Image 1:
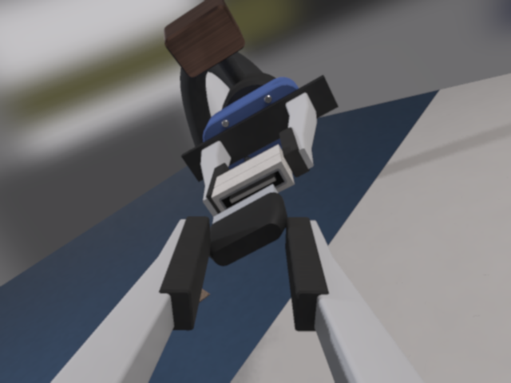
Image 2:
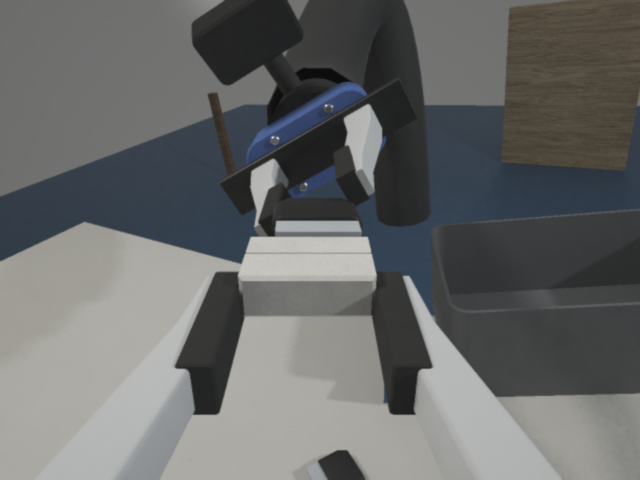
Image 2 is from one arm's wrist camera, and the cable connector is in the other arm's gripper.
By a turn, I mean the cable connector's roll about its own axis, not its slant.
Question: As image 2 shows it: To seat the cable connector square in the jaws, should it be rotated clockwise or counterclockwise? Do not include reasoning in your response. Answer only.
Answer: Counterclockwise

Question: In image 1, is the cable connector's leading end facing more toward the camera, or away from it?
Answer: Away

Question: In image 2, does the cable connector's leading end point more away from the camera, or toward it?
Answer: Toward
